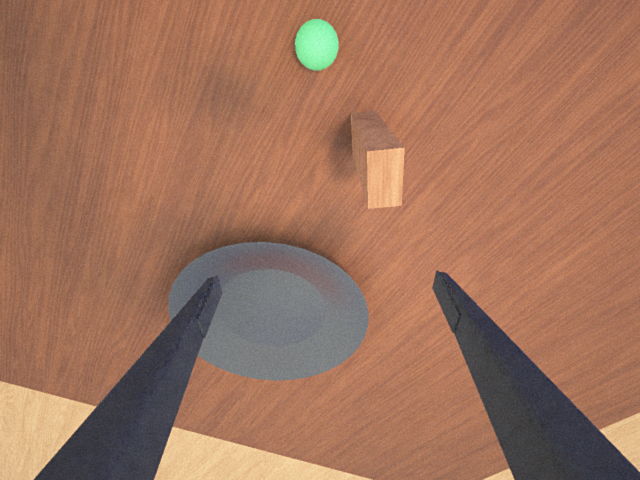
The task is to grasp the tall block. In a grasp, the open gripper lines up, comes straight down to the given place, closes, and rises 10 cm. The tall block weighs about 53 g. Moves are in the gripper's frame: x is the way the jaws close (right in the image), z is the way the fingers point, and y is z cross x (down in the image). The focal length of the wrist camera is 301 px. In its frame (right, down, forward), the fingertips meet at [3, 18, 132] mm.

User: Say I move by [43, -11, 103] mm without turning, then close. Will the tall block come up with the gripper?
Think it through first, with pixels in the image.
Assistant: Open fingertips: [318, 172] and [452, 168]
Their height above the table: 79 mm
Way in: clear.
The fingers overlap it by 32 mm from their tips.
Width at the pads: 22 mm
Once gripped, the pads press on it head-on.
Weight: about 53 g
Center of mass: [372, 151], 6 mm horizontally from the middle of where it's gripped
The pads can hold that.
Answer: Yes
